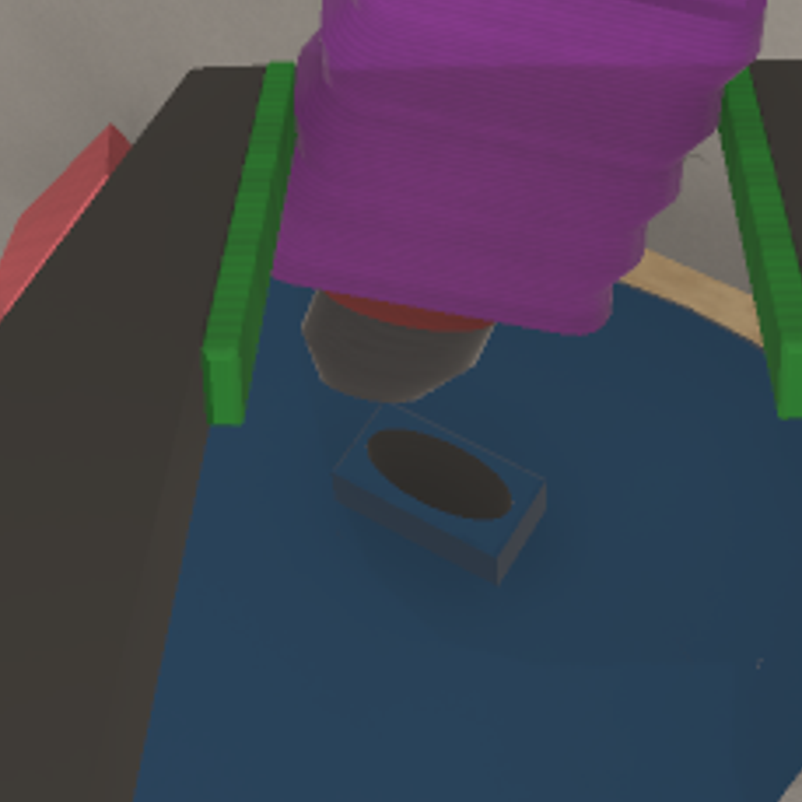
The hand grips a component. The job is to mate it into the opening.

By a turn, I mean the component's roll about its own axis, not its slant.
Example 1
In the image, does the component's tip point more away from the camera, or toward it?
away
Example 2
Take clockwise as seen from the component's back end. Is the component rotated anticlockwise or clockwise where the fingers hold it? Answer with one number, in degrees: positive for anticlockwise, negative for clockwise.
0
